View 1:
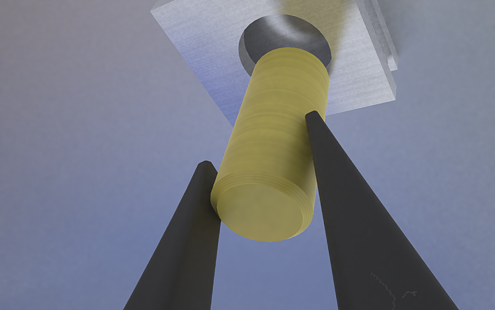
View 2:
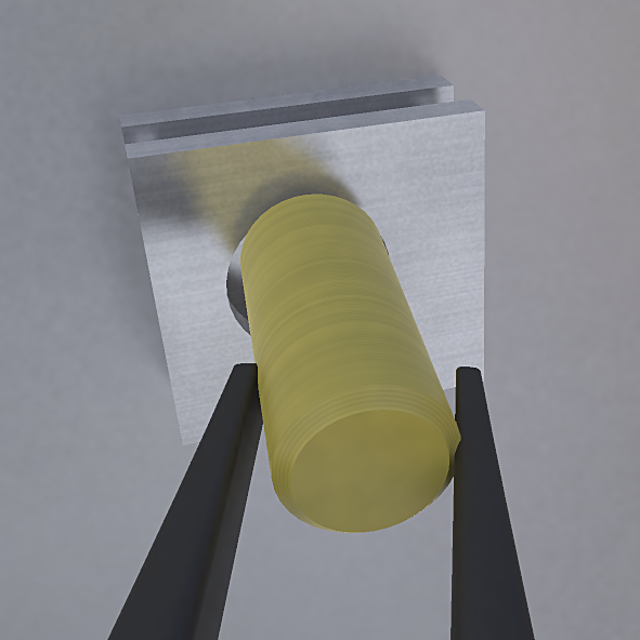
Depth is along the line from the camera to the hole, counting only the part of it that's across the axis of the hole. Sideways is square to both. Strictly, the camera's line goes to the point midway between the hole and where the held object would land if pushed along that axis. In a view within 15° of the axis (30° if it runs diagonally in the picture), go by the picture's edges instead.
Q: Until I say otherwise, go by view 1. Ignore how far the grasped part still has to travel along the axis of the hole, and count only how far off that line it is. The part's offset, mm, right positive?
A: 4 mm
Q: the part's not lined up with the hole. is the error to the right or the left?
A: to the right
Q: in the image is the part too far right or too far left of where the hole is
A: too far right
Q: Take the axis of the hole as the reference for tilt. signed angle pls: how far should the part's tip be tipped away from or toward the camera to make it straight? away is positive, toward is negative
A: -6°
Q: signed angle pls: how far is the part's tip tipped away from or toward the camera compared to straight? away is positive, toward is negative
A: +6°
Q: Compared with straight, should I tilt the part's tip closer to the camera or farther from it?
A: Closer to the camera.
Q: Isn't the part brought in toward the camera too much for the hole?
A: No
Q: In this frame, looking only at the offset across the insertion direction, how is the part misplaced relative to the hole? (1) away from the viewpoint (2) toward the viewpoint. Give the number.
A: 1
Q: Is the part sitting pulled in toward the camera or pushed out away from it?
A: Pushed out away from the camera, 5 mm.
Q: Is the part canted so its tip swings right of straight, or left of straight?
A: Left
